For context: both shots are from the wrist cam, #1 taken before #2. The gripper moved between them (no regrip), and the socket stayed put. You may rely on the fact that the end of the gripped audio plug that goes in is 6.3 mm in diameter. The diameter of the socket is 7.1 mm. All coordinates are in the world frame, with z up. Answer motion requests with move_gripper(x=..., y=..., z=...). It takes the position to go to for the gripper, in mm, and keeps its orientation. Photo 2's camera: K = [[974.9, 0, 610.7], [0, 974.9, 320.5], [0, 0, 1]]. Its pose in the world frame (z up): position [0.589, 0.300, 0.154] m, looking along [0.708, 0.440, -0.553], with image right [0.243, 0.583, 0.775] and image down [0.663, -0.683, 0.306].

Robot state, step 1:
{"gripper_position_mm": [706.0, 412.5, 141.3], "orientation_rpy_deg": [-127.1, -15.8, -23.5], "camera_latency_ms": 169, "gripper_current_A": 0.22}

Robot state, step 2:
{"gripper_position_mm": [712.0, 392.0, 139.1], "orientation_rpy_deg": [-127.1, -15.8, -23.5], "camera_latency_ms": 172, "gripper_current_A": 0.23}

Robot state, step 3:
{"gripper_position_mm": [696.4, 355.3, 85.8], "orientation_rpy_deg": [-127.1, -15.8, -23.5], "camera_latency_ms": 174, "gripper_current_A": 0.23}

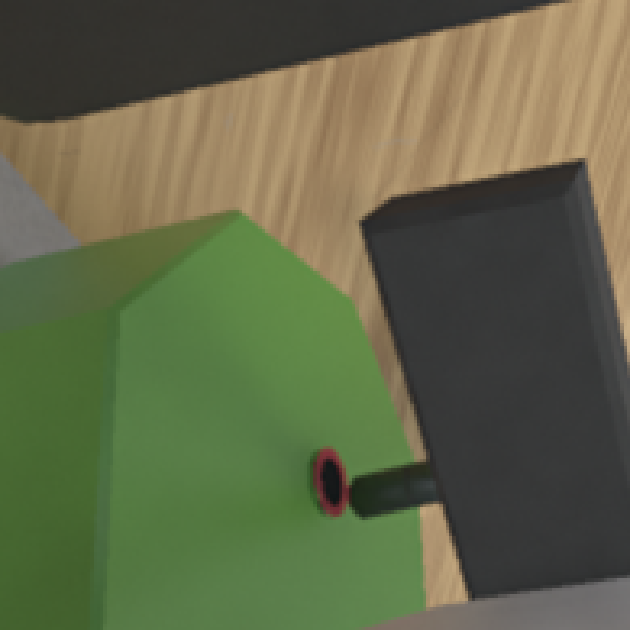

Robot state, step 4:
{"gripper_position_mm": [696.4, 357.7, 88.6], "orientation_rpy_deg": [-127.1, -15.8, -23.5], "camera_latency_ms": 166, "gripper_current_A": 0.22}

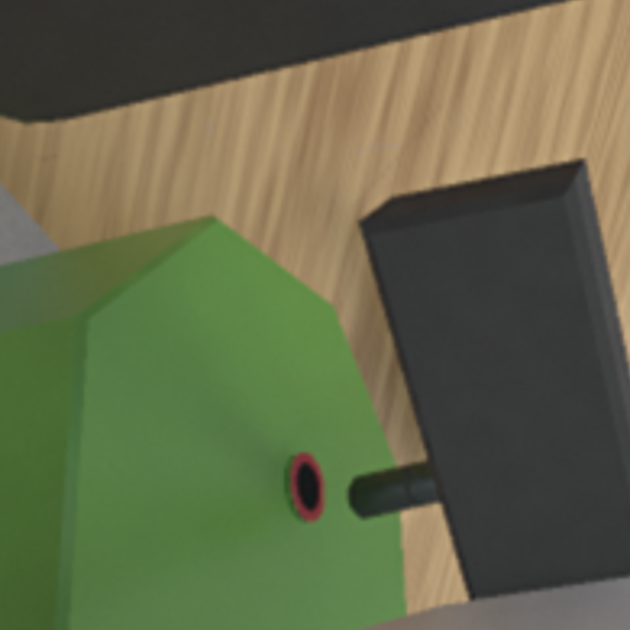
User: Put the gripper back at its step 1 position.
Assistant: move_gripper(x=706.0, y=412.5, z=141.3)
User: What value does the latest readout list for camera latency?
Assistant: 166 ms
